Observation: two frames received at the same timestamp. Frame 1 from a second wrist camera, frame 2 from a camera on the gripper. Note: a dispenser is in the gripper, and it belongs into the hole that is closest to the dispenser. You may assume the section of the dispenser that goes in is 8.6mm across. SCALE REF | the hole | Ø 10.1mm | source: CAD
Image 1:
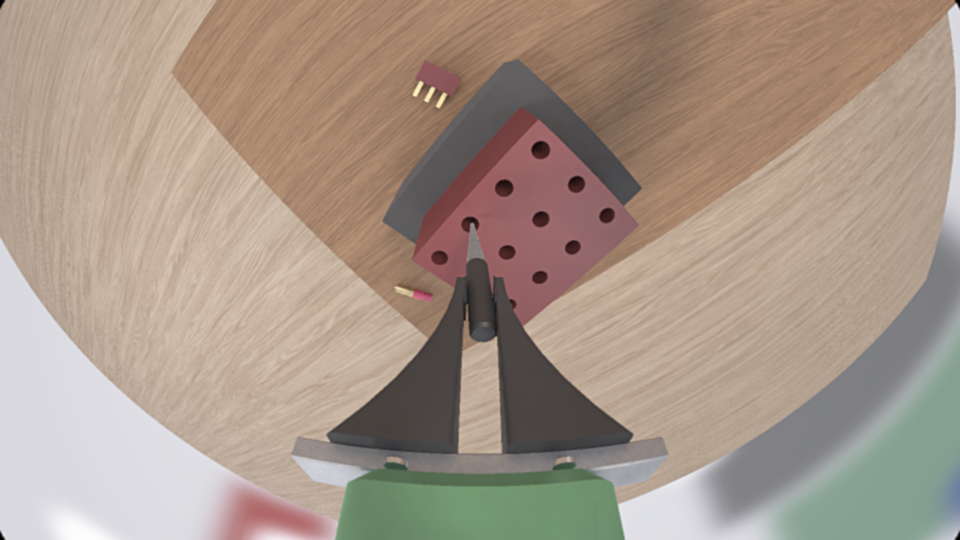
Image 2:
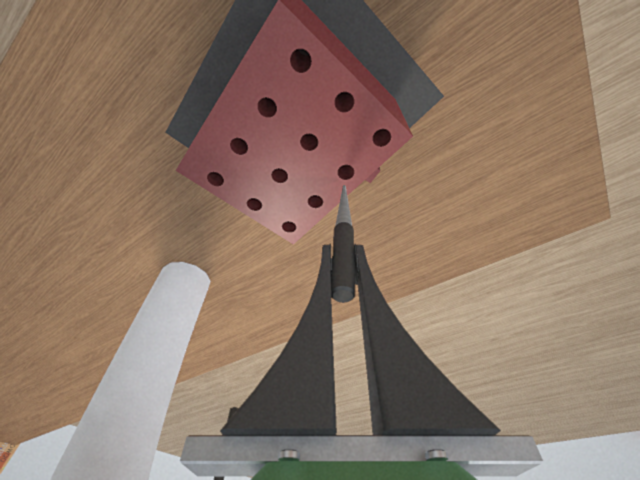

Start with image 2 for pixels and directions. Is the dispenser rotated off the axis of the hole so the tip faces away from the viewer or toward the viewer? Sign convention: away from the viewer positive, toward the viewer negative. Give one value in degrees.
1
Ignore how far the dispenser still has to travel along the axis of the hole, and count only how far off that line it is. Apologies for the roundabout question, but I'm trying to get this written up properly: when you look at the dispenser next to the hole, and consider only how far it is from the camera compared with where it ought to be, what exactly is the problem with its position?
It's too far from the camera
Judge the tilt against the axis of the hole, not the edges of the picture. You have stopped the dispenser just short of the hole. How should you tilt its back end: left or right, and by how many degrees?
Right, 2°
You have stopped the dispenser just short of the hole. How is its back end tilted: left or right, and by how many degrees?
Left, 2°
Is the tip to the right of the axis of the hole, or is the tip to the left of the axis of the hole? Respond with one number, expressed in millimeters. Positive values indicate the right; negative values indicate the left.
-2
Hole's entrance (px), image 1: x=470, y=224
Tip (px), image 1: x=472, y=224
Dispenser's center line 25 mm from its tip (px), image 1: x=474, y=248
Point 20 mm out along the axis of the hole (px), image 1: x=470, y=241
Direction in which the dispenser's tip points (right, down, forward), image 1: [-0.07, -0.56, 0.82]
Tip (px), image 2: x=344, y=186
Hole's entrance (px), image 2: x=345, y=172
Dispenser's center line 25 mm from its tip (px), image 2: x=343, y=211
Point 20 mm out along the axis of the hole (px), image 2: x=347, y=190
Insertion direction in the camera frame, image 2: [0.03, -0.66, 0.75]
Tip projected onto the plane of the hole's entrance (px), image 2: x=343, y=178
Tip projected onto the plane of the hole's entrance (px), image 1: x=472, y=217
